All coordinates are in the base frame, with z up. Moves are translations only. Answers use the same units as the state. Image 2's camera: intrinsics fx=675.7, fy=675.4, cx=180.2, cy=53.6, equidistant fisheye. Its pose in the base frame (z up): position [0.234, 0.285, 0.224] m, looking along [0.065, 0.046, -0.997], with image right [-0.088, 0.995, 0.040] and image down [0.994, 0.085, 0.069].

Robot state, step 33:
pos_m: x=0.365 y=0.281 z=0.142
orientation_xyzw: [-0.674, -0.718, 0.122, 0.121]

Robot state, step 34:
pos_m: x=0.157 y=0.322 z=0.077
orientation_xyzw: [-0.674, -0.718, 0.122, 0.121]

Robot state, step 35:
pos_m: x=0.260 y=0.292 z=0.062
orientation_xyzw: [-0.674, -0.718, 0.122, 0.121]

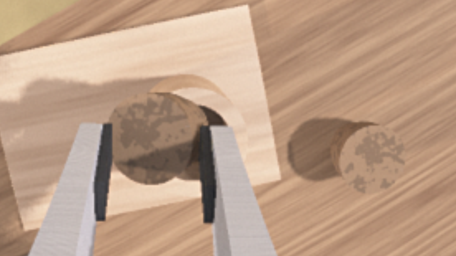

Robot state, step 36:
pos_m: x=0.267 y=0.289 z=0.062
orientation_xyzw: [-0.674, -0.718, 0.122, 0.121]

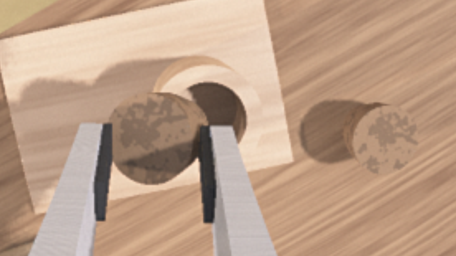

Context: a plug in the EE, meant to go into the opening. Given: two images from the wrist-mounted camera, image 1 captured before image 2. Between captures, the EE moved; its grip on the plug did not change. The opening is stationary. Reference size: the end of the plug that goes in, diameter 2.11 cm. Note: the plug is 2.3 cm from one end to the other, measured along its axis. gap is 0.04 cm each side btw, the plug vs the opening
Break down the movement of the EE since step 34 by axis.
x=0.110 y=-0.033 z=-0.015

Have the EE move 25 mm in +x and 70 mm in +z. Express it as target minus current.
x=0.025 y=0.000 z=0.070
